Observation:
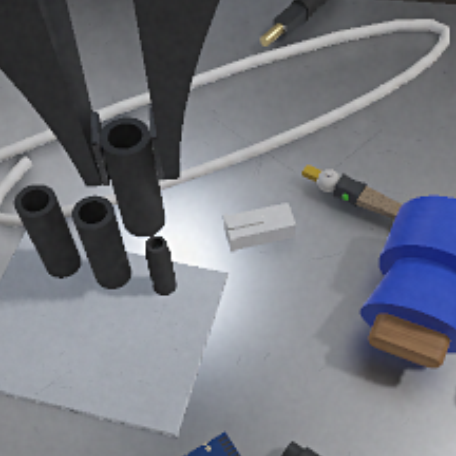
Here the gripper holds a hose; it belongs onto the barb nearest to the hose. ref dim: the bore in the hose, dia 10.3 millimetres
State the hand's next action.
Shift the hose 0.002 m right and 0.002 m towards the camera. Then guide it straight on.
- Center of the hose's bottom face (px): [144, 220]
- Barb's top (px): [155, 243]
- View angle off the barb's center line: 37°
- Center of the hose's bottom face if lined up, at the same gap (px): [151, 224]
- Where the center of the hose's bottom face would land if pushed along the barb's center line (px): [148, 240]
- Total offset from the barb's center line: 0.003 m
